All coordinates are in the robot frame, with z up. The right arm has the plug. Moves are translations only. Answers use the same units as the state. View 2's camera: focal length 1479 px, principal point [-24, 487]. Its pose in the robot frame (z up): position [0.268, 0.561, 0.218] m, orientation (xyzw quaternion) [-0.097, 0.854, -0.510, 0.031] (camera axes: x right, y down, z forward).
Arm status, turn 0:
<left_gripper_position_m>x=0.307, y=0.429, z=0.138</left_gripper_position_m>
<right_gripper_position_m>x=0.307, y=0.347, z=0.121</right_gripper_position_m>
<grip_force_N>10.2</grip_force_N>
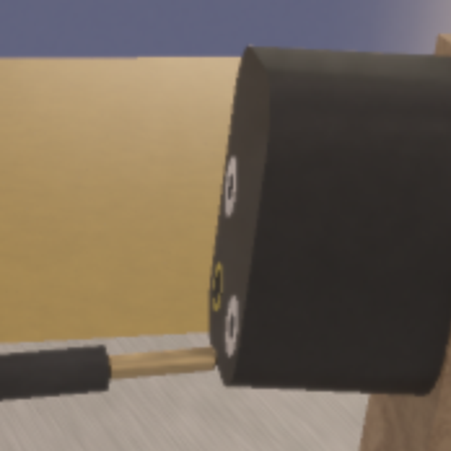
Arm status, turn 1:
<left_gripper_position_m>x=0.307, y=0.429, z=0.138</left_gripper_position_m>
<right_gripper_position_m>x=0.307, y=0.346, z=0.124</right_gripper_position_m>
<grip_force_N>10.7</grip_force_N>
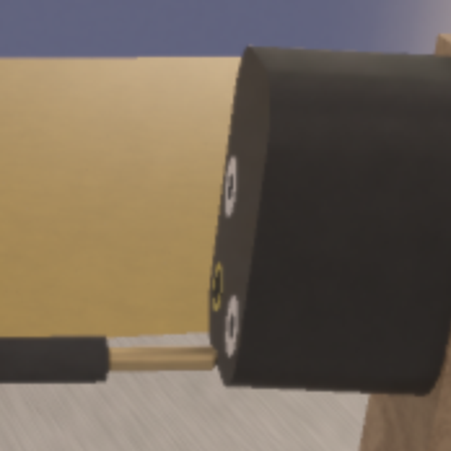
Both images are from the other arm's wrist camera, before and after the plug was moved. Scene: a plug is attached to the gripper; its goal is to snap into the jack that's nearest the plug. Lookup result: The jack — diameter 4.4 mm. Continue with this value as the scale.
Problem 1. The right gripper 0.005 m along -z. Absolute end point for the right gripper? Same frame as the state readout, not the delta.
x=0.307, y=0.346, z=0.119
